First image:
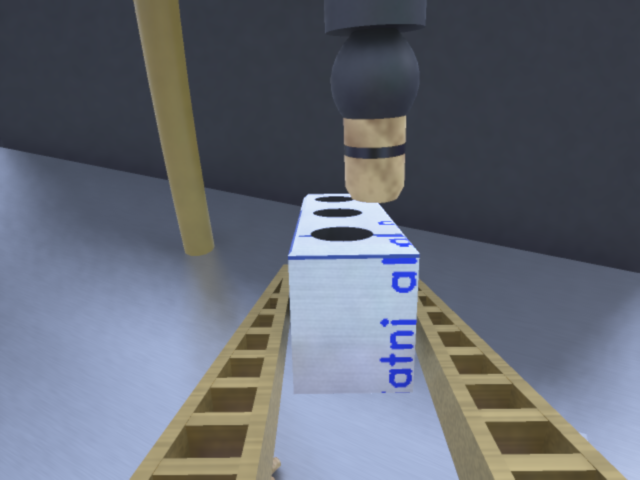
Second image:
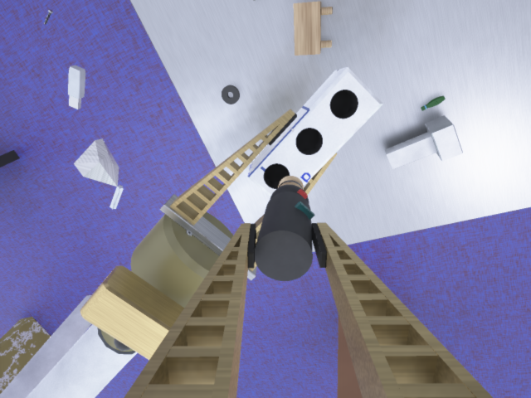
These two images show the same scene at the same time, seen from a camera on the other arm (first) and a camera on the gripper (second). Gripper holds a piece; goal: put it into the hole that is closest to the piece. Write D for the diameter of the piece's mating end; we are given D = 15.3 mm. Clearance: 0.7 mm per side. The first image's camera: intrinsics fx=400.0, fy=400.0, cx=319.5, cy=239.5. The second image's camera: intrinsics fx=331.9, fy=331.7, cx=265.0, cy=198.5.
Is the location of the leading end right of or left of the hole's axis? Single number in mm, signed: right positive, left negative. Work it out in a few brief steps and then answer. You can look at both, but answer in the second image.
Leading end at (291, 186), hole at (276, 176)
Gap along the axis ≈ 9.3 mm
Pushed straight in, it lands at (290, 182)
Its miss has a component of 13.6 px right
Scale that way ≈ 1.58 px/mm
Offset = 13.6 / 1.58 = 8.6 mm
So: 8.6
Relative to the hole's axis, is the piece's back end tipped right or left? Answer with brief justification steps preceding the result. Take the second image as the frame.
Leading end at (291, 186)
50 mm back along its center line: (287, 222)
If it were straight, that would be at (298, 215)
The difference has a component of 11.4 px left
At about 2.13 px/mm, that's 11.4 / 2.13 = 5.4 mm
Its back end leans asin(5.4 / 50) = 6° that way, so its leading end points right
So: Left
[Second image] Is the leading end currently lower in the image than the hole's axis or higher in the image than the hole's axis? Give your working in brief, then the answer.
Leading end at (291, 186), hole at (276, 176)
Gap along the axis ≈ 9.3 mm
Pushed straight in, it lands at (290, 182)
Its miss has a component of 5.6 px down in the image
Scale that way ≈ 1.53 px/mm
Offset = 5.6 / 1.53 = 3.7 mm
So: Lower
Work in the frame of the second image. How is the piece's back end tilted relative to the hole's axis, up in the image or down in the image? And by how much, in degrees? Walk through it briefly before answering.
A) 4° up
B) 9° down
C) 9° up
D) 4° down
Leading end at (291, 186)
50 mm back along its center line: (287, 222)
If it were straight, that would be at (298, 215)
The difference has a component of 7.1 px down in the image
At about 1.99 px/mm, that's 7.1 / 1.99 = 3.6 mm
Its back end leans asin(3.6 / 50) = 4° that way, so its leading end points up in the image
So: D
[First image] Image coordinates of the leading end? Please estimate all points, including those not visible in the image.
(374, 196)
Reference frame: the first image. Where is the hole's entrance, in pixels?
(341, 233)
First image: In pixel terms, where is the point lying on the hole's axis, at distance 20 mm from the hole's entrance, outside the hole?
(341, 156)
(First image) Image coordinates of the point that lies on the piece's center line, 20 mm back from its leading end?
(374, 118)
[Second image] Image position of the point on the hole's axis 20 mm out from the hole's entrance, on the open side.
(277, 184)
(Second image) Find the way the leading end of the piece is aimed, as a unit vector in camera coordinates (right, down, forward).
[0.11, -0.38, 0.92]
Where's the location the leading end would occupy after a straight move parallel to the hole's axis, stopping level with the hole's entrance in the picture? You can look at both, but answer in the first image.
(373, 230)
